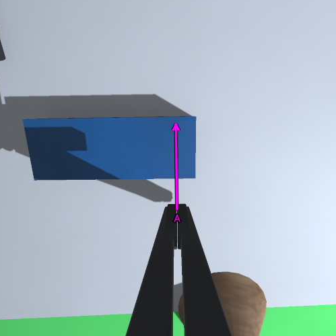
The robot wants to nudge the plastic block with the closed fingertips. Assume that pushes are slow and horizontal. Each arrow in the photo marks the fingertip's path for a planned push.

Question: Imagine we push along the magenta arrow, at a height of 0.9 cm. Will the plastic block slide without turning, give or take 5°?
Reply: No.
